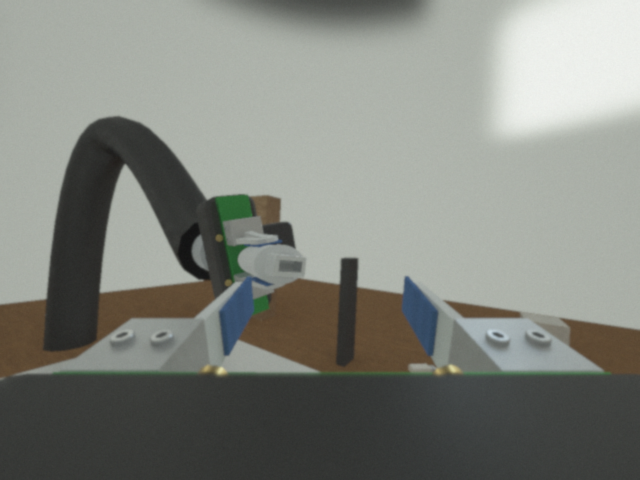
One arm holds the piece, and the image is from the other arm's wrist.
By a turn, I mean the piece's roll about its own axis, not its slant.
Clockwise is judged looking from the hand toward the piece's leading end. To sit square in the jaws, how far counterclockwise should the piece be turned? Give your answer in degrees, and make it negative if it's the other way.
-18
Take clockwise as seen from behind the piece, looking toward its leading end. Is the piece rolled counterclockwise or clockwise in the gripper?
counterclockwise
